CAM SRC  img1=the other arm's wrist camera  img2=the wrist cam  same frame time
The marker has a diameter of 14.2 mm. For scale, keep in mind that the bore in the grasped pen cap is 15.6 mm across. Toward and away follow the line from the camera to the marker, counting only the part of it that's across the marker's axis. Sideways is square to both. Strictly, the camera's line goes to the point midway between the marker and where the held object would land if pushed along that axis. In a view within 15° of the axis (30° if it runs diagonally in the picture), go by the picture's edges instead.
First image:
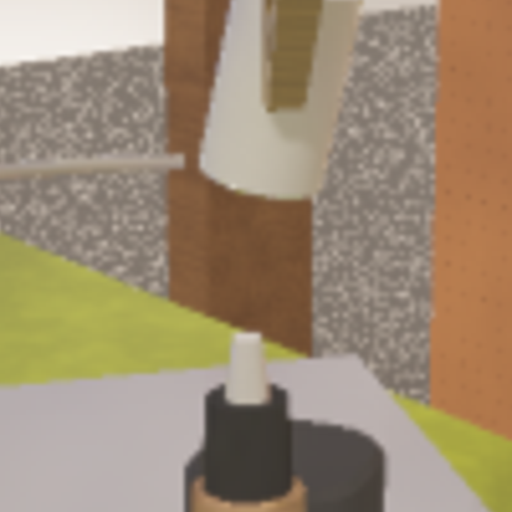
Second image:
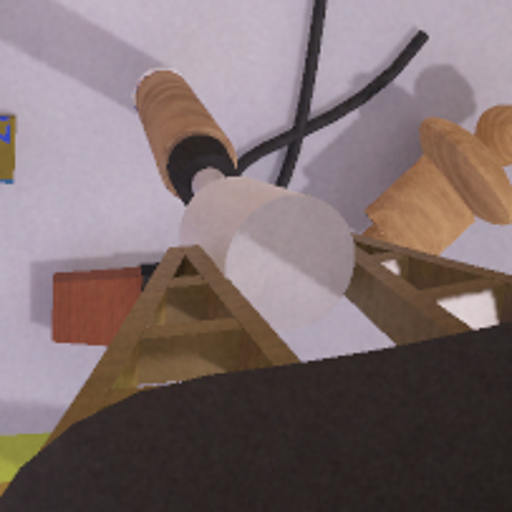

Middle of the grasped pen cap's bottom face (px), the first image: (260, 176)
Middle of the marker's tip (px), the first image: (247, 336)
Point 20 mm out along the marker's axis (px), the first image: (246, 209)
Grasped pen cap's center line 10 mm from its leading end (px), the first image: (273, 113)
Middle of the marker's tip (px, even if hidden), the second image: (216, 199)
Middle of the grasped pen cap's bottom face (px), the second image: (233, 231)
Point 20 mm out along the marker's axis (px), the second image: (234, 234)
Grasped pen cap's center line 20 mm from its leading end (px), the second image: (269, 251)
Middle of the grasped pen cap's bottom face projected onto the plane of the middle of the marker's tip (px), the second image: (210, 188)
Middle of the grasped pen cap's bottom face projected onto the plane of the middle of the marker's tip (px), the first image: (260, 333)
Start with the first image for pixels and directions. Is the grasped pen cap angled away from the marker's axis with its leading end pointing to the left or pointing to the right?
Left
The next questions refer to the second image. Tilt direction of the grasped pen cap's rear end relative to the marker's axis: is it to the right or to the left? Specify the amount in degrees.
9.4° right
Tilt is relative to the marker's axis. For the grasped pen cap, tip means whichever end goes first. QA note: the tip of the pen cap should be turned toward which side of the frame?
Right
